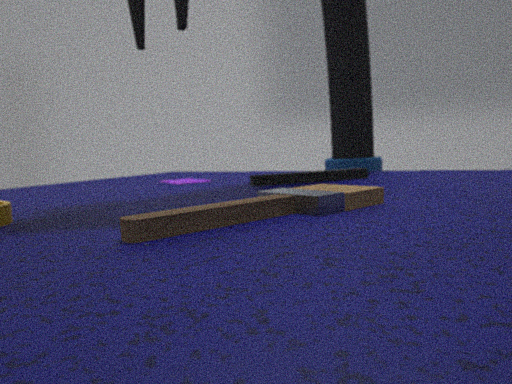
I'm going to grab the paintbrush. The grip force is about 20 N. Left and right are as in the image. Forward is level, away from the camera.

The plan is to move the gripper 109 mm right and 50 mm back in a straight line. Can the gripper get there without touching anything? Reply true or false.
true
